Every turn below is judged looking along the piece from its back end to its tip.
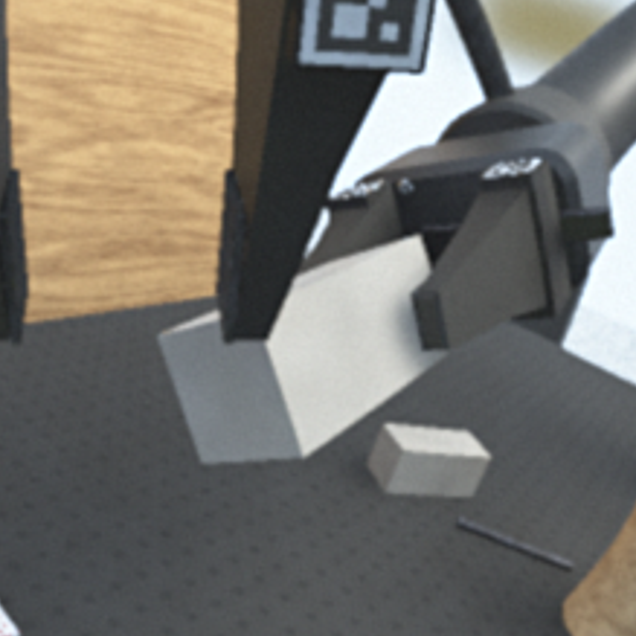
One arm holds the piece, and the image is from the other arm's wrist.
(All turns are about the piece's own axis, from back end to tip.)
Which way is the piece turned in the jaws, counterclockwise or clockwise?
Clockwise
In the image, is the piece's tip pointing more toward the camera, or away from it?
Toward
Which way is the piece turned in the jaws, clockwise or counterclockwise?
Clockwise
